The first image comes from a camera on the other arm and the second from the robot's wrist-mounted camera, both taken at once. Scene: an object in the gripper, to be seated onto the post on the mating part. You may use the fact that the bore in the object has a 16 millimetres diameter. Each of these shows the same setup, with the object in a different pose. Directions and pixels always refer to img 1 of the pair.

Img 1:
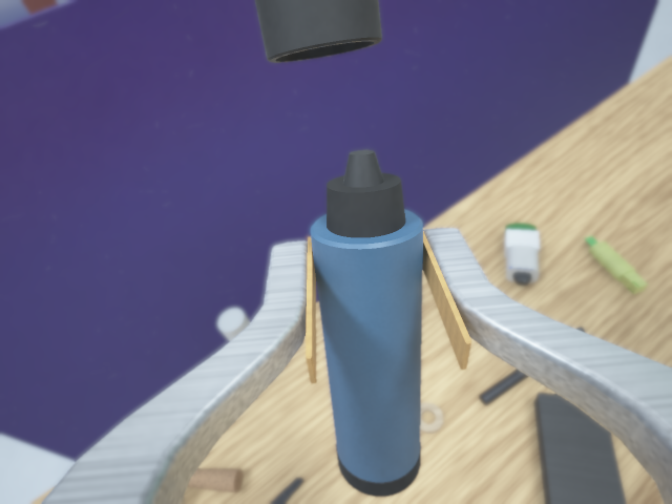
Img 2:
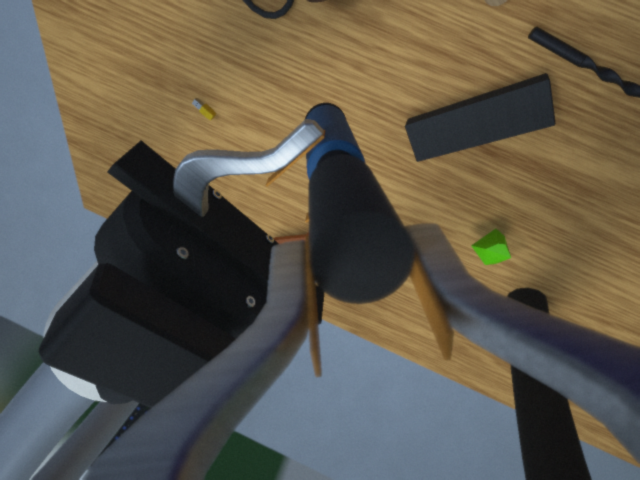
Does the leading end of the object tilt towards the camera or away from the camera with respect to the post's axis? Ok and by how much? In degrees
towards, 3°

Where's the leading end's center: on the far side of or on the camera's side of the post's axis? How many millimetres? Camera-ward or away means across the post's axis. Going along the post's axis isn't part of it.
far side, 2.6 mm
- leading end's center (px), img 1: [324, 52]
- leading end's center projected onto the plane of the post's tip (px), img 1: [333, 151]
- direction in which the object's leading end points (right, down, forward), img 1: [0.16, 0.91, 0.38]

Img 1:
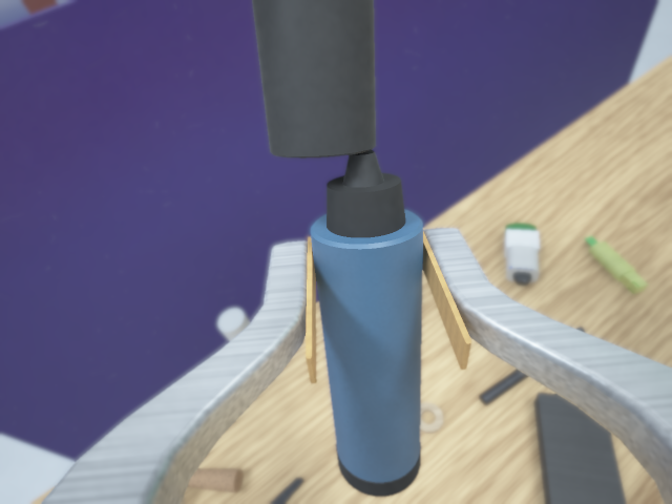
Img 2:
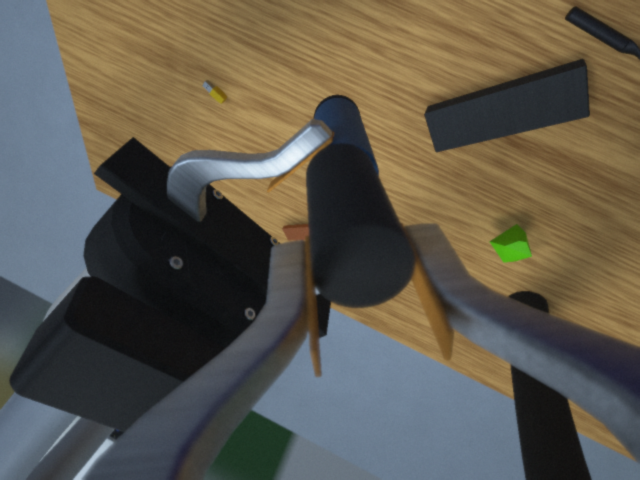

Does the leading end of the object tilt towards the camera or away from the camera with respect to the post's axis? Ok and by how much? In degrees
towards, 3°

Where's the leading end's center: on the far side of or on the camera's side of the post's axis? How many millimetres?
far side, 2.2 mm
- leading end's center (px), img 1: [323, 149]
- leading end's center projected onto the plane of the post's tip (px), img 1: [323, 153]
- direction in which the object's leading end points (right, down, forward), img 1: [0.06, 0.92, 0.39]

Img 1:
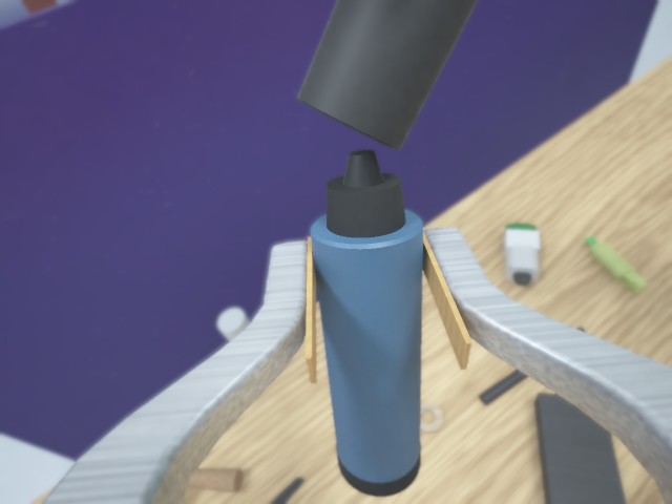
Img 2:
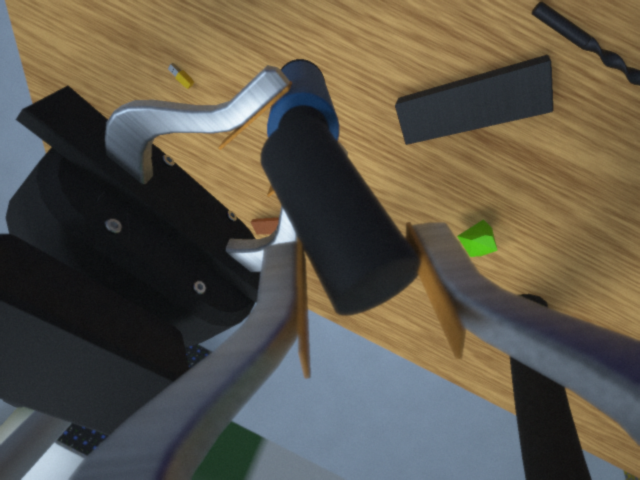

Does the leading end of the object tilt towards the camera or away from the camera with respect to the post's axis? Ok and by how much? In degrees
towards, 6°

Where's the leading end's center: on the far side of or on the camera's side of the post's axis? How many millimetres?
camera's side, 1.2 mm
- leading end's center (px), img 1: [348, 125]
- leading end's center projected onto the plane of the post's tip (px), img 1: [350, 154]
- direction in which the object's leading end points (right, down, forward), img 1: [-0.43, 0.84, 0.32]
